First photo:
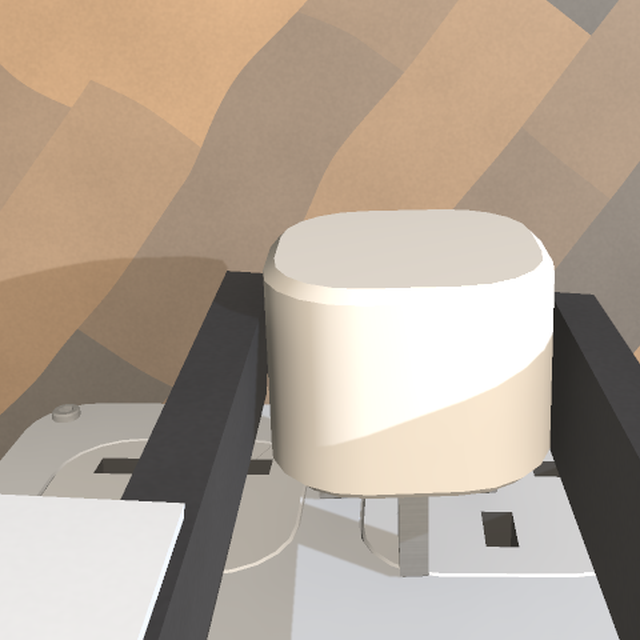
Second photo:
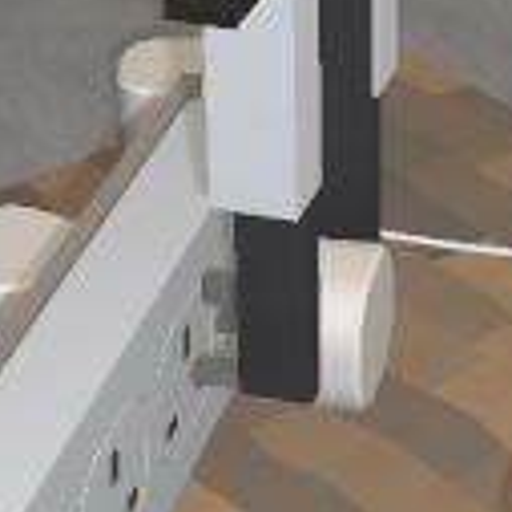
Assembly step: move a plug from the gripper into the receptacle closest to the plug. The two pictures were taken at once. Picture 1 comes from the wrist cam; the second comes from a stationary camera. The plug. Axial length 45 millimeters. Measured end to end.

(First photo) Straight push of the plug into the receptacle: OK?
No. Shift the plug 12.8 mm right and 8.9 mm away from the camera. Then guide it straight in.
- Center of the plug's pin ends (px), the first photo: [411, 527]
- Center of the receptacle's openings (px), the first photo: [494, 500]
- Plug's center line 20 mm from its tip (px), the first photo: [409, 406]
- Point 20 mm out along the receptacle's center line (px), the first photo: [498, 384]
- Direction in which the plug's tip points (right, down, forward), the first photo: [0.01, 0.97, 0.23]
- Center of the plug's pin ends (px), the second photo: [205, 312]
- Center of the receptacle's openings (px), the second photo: [186, 369]
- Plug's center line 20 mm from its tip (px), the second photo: [281, 319]
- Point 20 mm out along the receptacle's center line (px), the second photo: [263, 379]
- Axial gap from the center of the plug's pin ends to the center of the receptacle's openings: 0.5 mm
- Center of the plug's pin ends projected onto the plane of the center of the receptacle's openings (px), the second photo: [203, 312]
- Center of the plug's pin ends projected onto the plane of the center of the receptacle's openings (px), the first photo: [410, 530]

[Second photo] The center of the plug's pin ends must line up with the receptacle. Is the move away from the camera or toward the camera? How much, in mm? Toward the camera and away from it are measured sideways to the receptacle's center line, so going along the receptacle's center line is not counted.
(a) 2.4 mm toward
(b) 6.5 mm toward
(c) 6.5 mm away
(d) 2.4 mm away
b

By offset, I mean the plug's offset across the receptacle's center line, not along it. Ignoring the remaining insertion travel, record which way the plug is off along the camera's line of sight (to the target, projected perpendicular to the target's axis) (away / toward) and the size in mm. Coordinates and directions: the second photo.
Away, 6.5 mm
